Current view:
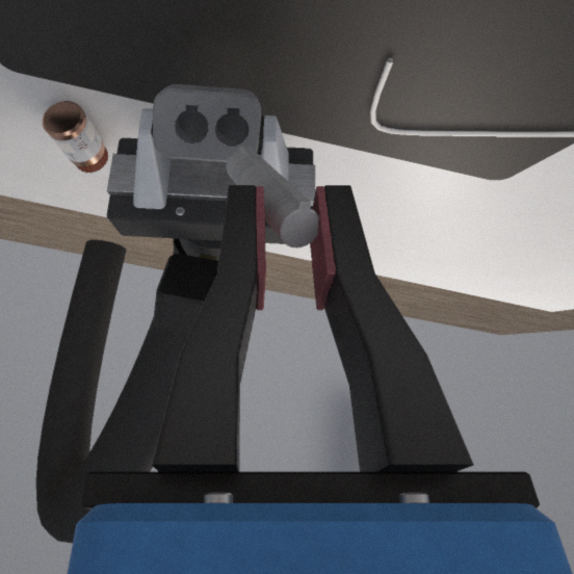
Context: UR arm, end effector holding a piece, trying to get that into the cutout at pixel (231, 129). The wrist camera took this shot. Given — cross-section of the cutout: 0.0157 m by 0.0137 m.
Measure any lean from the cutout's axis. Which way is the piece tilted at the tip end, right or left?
Left
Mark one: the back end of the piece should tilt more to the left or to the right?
left
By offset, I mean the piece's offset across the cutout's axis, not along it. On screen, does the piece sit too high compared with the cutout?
No
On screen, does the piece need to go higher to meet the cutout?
Yes
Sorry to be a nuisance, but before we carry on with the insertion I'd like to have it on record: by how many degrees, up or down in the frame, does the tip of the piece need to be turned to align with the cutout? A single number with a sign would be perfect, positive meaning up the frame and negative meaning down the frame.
-3.0°
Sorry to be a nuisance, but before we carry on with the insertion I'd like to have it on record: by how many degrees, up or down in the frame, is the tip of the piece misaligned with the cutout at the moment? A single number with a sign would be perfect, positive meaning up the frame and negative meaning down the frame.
+3.0°
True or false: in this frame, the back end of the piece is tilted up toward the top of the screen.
False
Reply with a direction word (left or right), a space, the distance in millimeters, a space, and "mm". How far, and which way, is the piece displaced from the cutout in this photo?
right 4 mm
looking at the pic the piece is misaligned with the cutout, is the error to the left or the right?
to the right
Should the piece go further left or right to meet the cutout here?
left
